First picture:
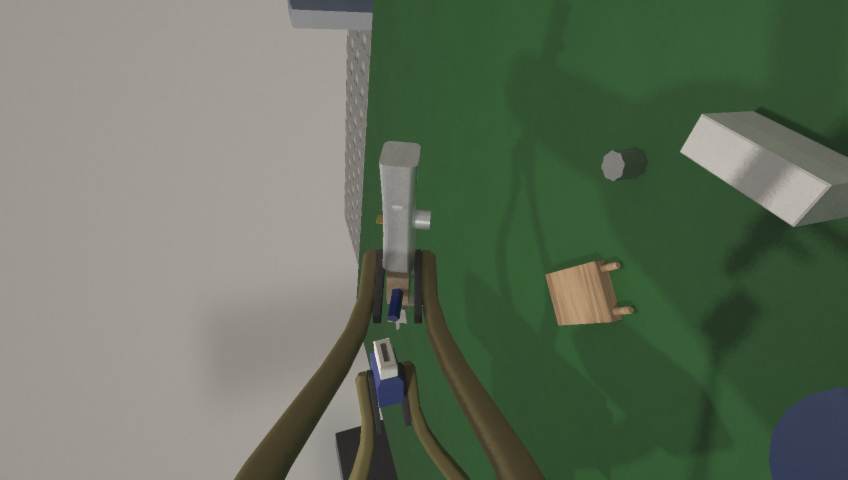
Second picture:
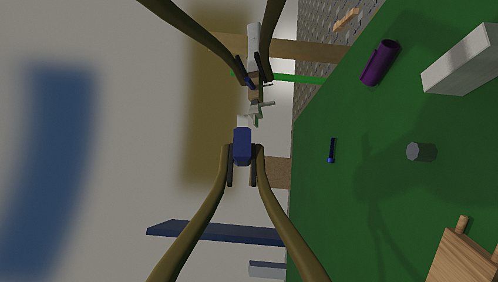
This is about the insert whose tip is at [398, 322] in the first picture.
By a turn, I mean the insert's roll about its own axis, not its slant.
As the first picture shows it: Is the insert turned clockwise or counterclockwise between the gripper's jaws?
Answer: Clockwise
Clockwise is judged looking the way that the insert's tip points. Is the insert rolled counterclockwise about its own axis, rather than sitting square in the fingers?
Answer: No
